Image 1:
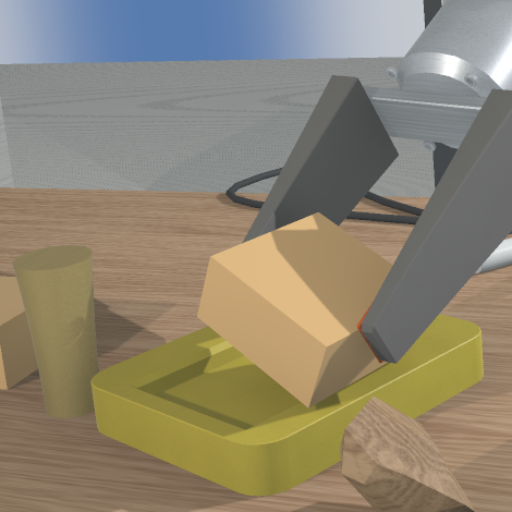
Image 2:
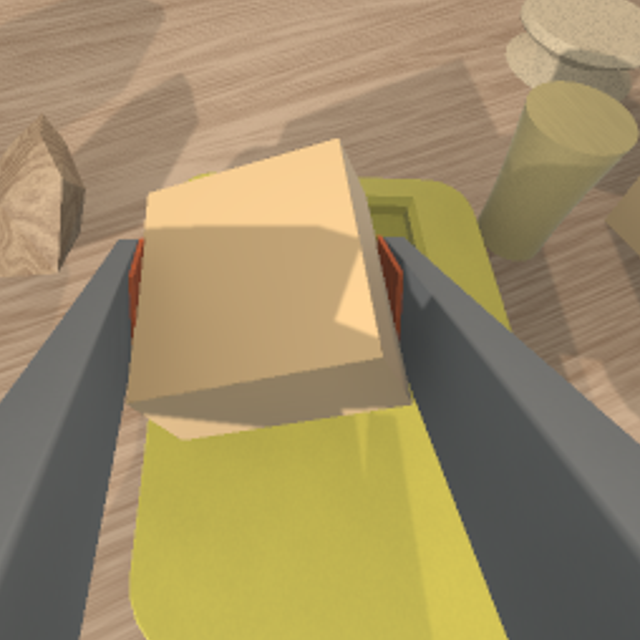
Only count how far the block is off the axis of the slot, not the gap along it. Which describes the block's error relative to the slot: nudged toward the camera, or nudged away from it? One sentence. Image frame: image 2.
It's nudged toward the camera.
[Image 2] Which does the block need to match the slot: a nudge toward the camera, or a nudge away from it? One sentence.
It needs a nudge away from the camera.
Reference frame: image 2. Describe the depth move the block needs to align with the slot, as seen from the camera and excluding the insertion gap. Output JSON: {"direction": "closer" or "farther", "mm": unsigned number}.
{"direction": "farther", "mm": 16.2}
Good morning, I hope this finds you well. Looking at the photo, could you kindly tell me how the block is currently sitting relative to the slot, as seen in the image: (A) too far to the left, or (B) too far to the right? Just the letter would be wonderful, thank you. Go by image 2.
A
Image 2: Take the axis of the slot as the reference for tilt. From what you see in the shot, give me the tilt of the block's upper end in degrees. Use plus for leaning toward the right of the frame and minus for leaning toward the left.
-24°
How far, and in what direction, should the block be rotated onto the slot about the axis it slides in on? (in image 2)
3 degrees clockwise
